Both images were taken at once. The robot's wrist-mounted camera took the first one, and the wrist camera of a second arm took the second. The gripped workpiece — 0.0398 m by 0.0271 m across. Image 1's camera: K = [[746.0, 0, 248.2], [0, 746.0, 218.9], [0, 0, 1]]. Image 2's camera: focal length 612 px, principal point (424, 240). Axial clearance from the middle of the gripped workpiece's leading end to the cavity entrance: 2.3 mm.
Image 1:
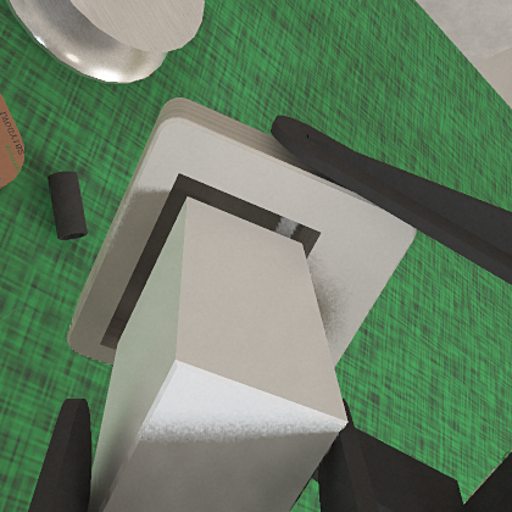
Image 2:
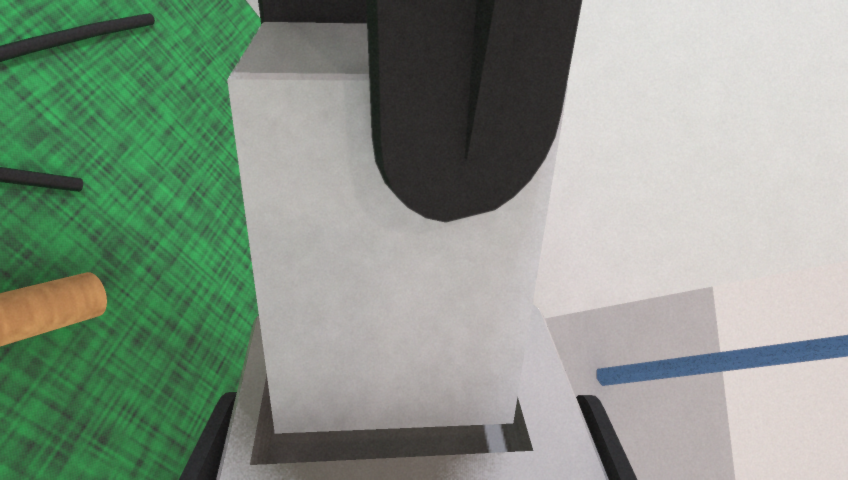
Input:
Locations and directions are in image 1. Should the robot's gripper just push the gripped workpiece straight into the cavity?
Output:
Yes. It's lined up and straight, so guide it straight in.
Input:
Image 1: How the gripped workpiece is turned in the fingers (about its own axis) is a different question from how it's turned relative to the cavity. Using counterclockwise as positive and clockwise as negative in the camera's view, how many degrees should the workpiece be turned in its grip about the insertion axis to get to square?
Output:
+23°
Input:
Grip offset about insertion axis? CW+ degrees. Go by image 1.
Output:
+23°
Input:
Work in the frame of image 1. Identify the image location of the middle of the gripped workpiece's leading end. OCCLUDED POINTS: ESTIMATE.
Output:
(207, 293)
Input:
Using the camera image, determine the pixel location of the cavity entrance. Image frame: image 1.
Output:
(207, 290)
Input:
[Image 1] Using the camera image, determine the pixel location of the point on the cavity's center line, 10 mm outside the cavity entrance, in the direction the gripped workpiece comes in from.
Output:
(207, 313)
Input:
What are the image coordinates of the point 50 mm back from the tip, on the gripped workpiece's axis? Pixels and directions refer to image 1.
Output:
(206, 448)
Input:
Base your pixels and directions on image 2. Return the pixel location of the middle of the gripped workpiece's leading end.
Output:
(392, 373)
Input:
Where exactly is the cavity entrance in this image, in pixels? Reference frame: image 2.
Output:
(390, 383)
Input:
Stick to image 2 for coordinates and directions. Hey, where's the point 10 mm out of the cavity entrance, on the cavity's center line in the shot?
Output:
(390, 342)
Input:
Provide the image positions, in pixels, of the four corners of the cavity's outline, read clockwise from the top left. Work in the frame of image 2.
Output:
(275, 328), (496, 321), (533, 450), (249, 465)
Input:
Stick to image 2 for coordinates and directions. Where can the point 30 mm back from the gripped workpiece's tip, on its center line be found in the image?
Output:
(394, 235)
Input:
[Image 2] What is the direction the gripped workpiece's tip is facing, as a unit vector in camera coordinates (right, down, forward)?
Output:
[-0.04, 0.85, 0.52]
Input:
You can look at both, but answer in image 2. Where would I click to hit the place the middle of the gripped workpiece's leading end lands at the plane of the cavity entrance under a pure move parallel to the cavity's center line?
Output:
(392, 382)
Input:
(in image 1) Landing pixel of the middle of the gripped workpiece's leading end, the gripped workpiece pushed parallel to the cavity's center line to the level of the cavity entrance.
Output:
(207, 288)
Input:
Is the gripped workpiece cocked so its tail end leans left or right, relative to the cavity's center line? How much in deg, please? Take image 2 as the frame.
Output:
0°
